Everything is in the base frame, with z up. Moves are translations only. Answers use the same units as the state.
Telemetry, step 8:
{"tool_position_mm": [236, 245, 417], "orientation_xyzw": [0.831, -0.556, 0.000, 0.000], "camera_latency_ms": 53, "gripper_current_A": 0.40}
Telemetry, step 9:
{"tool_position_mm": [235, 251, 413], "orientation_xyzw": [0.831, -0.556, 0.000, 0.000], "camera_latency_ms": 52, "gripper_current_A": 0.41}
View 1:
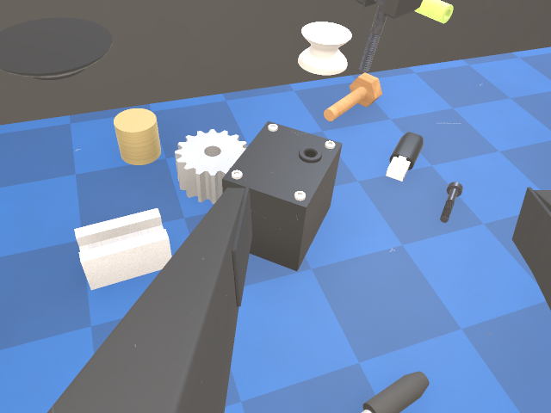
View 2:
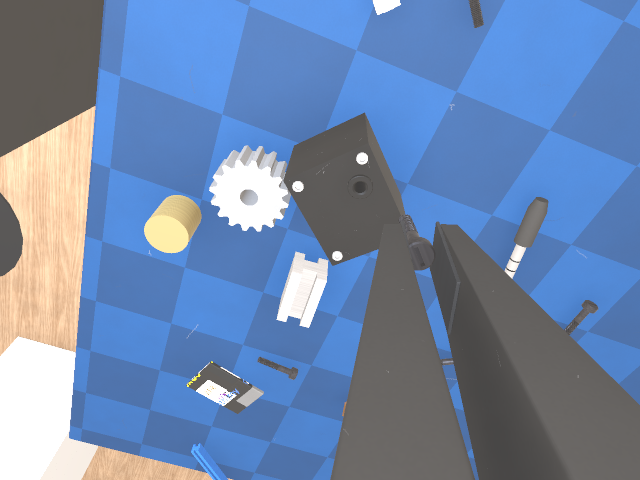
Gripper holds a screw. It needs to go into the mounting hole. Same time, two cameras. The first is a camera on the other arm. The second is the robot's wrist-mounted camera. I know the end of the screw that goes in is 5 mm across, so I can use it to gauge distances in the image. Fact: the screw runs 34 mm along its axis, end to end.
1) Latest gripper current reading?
0.41 A
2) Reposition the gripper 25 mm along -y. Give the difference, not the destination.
[0, -25, 0]
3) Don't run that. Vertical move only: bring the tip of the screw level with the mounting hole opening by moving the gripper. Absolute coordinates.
[235, 251, 362]
